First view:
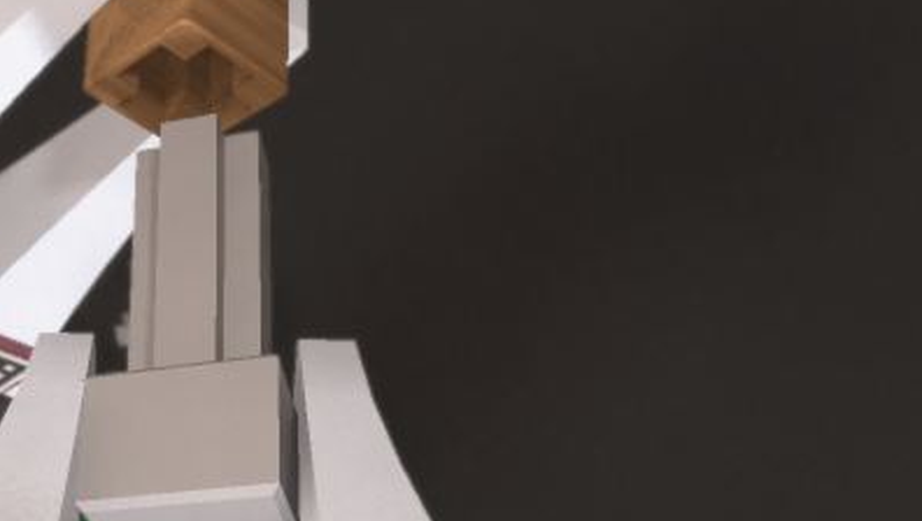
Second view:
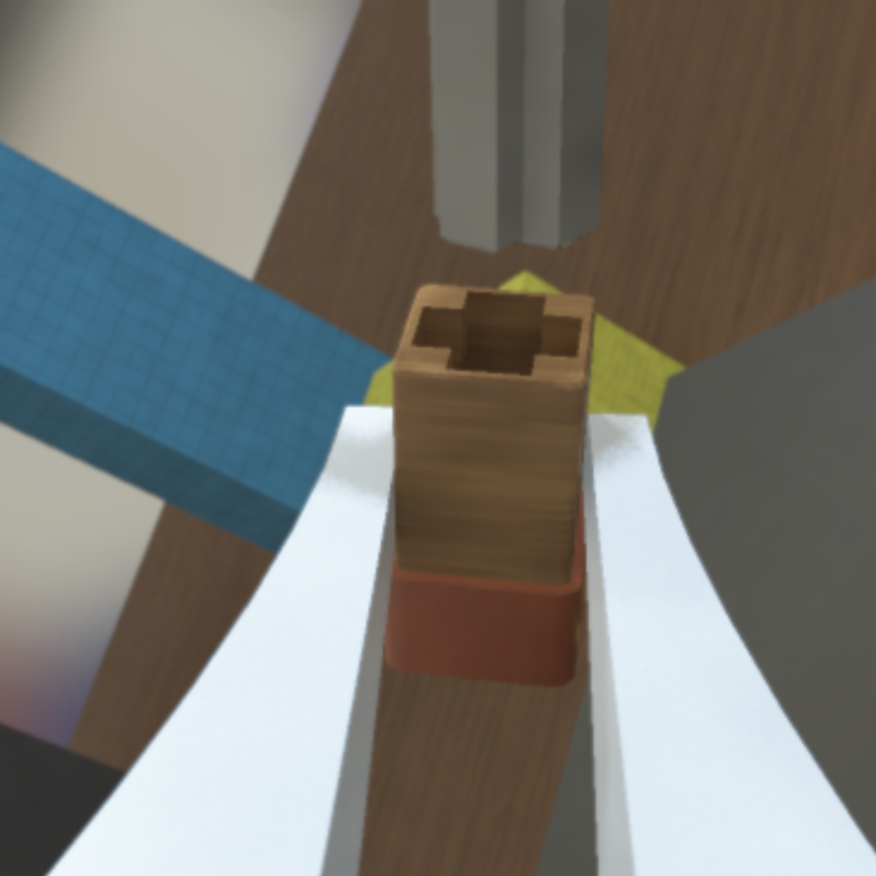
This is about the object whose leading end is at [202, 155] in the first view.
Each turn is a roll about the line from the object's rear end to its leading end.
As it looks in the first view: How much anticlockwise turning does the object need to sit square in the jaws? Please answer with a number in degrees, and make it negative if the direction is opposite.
-14
